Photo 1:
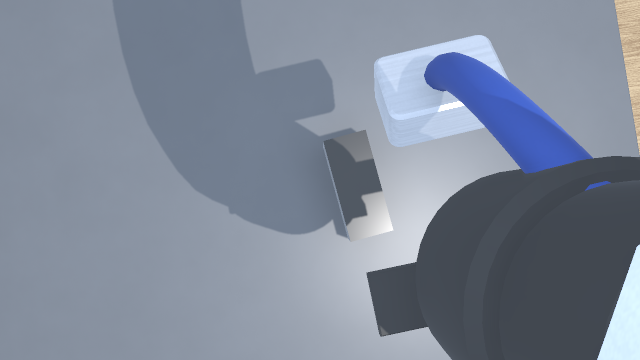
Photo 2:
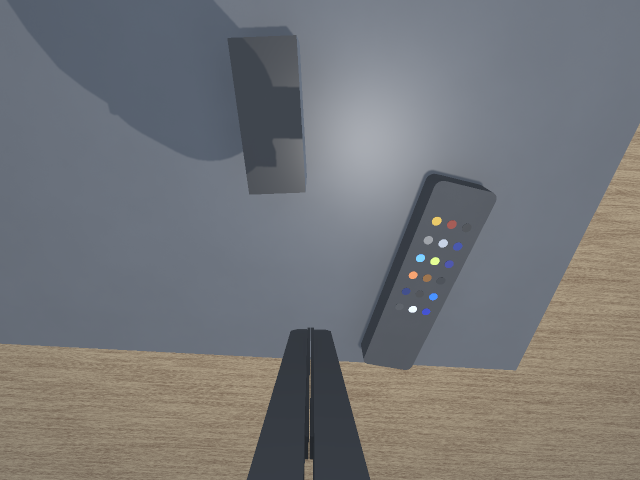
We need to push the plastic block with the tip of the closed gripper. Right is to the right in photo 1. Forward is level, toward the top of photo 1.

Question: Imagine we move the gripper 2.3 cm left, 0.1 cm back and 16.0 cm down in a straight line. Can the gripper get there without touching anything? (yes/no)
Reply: no
